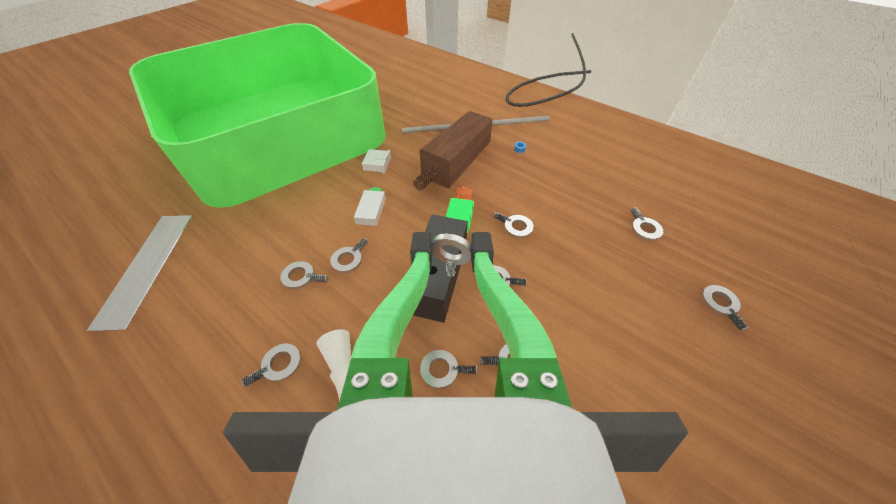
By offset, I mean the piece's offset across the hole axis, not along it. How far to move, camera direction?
10.4 mm away from the camera.
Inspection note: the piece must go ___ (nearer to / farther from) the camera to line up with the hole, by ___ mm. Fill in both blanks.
Farther from, 10.4 mm
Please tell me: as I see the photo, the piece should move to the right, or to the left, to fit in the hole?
To the left
